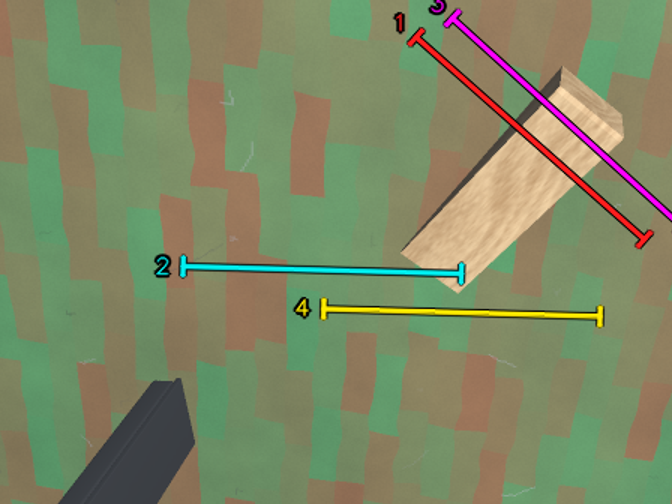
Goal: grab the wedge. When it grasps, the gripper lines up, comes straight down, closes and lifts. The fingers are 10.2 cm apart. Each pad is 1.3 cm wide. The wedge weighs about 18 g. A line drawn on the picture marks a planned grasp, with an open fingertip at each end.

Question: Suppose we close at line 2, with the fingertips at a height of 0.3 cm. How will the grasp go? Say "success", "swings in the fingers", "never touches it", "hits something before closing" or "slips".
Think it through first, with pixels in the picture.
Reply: Open fingertips: [183, 266] and [461, 273]
Way in: a finger hits the wedge at [469, 263].
Answer: hits something before closing
